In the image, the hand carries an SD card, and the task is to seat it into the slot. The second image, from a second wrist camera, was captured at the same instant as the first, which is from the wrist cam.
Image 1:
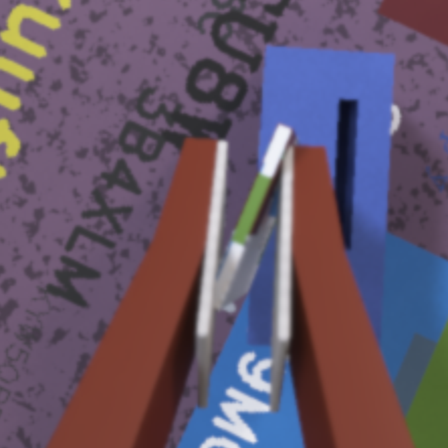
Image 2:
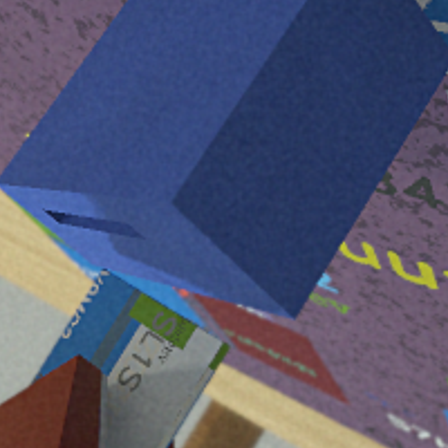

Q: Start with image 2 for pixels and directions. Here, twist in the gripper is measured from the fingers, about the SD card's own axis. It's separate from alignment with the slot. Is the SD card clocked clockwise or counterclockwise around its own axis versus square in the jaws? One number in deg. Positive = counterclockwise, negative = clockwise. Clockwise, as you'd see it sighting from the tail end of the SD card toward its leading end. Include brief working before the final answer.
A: Across its leading end, its midline runs from (107, 270) to (227, 343)
Square in the fingers, that would run from (125, 281) to (208, 331)
So it's rolled about 19° clockwise
=> -19
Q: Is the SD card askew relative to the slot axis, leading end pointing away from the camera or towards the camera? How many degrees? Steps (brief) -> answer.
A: If it were straight, the SD card would be seen about 79° from end-on
It's seen about 89° from end-on
Its tail end leans 89 - 79 = 10° away from the camera, so its leading end points towards the camera
=> towards, 10°
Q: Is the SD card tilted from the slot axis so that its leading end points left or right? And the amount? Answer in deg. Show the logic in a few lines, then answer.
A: Leading end at (162, 304)
10 mm back along its center line: (123, 367)
If it were straight, that would be at (122, 366)
The difference has a component of 2.4 px right
At about 7.47 px/mm, that's 2.4 / 7.47 = 0.3 mm
Its tail end leans asin(0.3 / 10) = 2° that way, so its leading end points left
=> left, 2°
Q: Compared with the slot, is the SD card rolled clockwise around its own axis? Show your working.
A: Across its leading end, its midline runs from (107, 270) to (227, 343)
Matched to the slot, that would run from (124, 281) to (209, 331)
So it's rolled about 19° clockwise
=> yes
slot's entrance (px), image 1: (344, 173)
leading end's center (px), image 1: (270, 218)
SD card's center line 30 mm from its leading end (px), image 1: (250, 215)
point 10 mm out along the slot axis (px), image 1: (351, 178)
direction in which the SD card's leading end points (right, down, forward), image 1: [0.07, 0.24, 0.97]
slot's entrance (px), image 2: (89, 223)
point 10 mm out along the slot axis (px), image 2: (48, 282)
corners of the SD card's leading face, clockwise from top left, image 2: (103, 267), (223, 341), (231, 346), (111, 272)
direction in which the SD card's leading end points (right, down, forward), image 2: [0.53, -0.85, 0.02]
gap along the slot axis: 3.8 mm
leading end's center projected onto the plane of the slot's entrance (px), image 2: (178, 281)
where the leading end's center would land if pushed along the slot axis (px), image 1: (270, 215)
